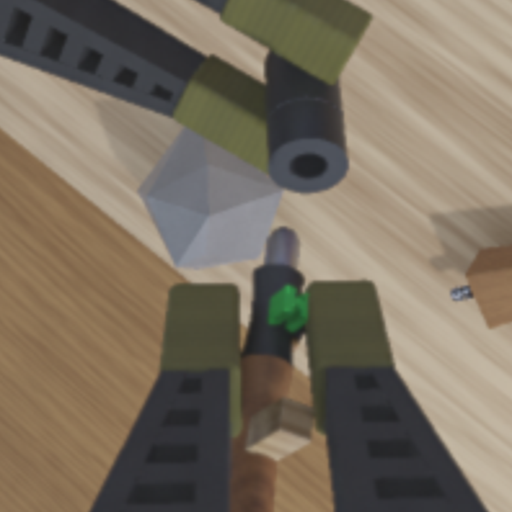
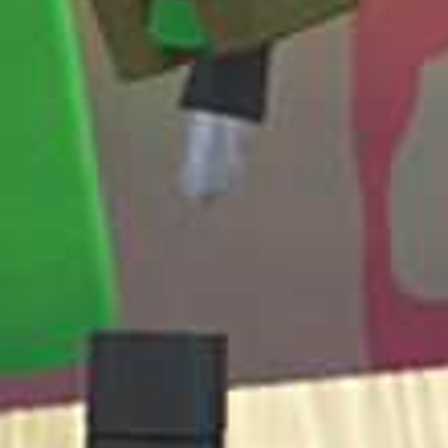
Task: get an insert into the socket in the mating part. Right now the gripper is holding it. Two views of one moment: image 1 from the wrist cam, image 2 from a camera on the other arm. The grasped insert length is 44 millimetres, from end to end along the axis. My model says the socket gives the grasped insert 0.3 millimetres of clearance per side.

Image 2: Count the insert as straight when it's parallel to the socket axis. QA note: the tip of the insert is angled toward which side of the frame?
Left
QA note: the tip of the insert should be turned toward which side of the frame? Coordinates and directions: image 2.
Right
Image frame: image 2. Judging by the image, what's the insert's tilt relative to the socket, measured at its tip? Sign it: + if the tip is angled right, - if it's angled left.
-10°
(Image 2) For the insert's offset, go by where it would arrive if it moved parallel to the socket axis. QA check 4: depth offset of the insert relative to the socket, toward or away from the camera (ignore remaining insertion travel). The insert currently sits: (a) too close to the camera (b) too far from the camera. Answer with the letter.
a
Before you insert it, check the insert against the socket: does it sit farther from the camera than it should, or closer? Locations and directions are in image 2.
Closer
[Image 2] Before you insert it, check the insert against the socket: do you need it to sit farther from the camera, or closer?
Farther
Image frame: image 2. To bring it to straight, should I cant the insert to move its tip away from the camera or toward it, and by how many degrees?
Tip toward the camera, 5°
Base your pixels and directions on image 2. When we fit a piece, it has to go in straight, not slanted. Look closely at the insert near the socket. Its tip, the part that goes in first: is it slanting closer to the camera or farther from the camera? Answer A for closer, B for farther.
B
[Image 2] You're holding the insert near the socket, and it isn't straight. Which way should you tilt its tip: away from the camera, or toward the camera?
toward
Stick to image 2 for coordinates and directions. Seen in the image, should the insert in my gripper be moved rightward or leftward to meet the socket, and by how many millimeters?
Leftward, 3.7 mm
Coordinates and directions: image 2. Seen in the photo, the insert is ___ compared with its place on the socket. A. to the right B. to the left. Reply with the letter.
A
